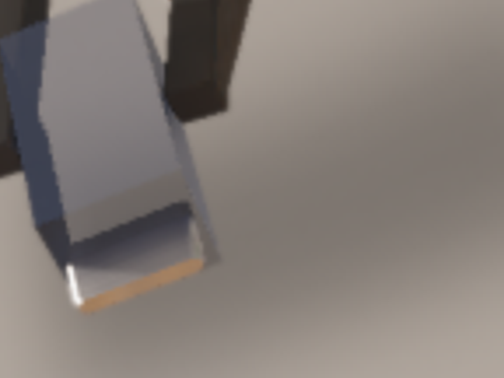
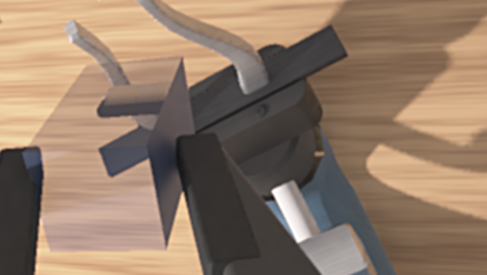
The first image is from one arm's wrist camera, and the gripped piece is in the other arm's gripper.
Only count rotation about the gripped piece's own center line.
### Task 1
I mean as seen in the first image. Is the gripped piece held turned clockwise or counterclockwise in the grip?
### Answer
clockwise

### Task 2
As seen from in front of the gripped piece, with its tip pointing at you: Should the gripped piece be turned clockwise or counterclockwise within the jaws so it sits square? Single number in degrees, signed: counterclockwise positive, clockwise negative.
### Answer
7.5

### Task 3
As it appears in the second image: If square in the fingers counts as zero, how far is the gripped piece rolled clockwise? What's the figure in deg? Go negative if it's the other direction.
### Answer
-7.5

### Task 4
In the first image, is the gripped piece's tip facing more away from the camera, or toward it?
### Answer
toward

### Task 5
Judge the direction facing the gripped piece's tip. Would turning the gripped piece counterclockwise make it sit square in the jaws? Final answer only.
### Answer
yes
